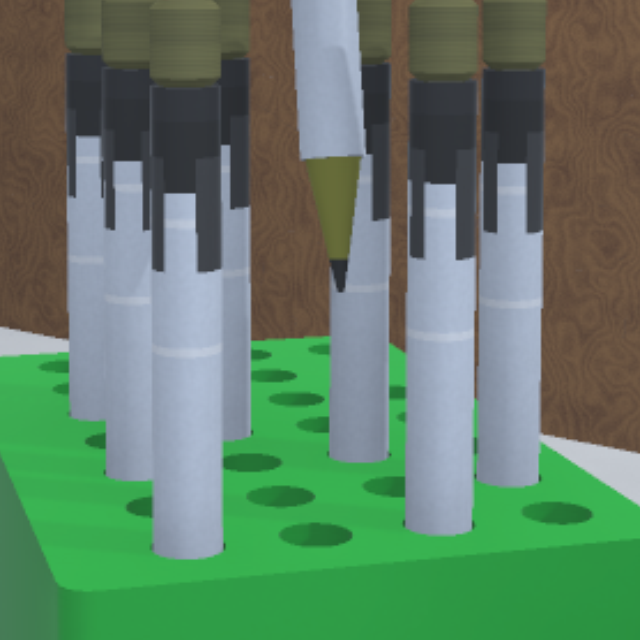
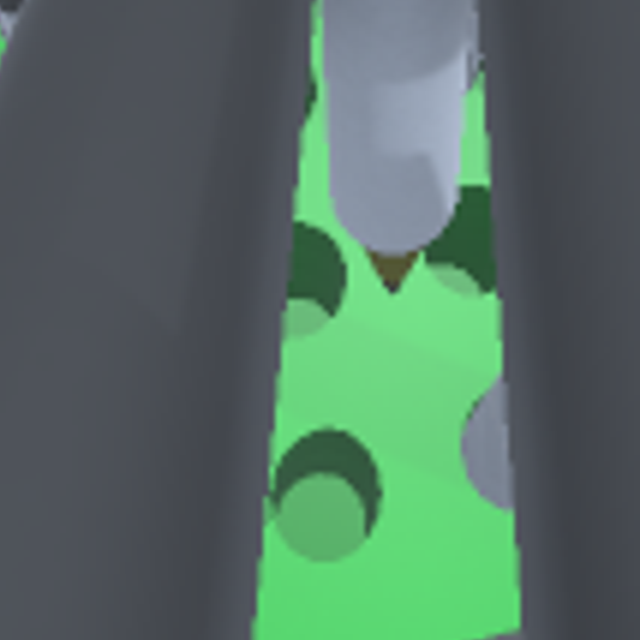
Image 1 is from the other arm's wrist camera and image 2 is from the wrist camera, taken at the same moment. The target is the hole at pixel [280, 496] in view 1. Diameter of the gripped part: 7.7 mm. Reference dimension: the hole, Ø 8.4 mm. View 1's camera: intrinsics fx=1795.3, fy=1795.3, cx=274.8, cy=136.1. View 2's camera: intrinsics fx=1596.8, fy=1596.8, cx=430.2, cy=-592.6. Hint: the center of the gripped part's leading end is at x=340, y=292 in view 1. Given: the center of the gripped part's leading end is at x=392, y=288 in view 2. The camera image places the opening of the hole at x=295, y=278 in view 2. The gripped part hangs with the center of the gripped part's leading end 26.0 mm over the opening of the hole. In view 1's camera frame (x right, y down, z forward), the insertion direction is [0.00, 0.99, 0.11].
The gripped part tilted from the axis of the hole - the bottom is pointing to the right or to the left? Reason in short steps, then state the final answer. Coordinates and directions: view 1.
Bottom at x=340, y=292
30 mm back along its center line: x=326, y=37
If it were straight, that would be at x=341, y=35
The difference has a component of 15.2 px to the left
At about 8.59 px/mm, that's 15.2 / 8.59 = 1.8 mm
Its tail end leans asin(1.8 / 30) = 3° that way, so its bottom points to the right
Answer: Right
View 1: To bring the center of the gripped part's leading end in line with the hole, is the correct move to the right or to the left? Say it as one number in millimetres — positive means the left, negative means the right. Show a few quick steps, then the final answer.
Bottom at x=340, y=292, hole at x=280, y=496
Gap along the axis ≈ 26.0 mm
Pushed straight in, it lands at x=340, y=508
Its miss has a component of 59.5 px to the right
Scale that way ≈ 8.36 px/mm
Offset = 59.5 / 8.36 = 7.1 mm
Answer: 7.1
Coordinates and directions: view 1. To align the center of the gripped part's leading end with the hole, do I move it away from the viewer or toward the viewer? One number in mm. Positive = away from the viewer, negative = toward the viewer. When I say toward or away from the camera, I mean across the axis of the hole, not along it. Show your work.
Bottom at x=340, y=292, hole at x=280, y=496
Gap along the axis ≈ 26.0 mm
Pushed straight in, it lands at x=340, y=508
Its miss has a component of 12.0 px toward the viewer
Scale that way ≈ 2.58 px/mm
Offset = 12.0 / 2.58 = 4.7 mm
Answer: 4.7
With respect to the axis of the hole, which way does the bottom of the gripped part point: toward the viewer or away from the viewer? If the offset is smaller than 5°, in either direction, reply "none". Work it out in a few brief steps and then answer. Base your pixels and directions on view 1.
If it were straight, the gripped part would be seen about 79° from end-on
It's seen about 89° from end-on
Its tail end leans 89 - 79 = 10° away from the viewer, so its bottom points toward the viewer
Answer: Toward
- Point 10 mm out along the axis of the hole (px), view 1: x=280, y=415
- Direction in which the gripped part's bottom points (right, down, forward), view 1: [0.06, 1.00, -0.07]
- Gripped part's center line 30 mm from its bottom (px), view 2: x=395, y=72
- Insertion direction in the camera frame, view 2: [-0.07, 0.63, 0.78]
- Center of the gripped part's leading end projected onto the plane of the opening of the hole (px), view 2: x=376, y=353
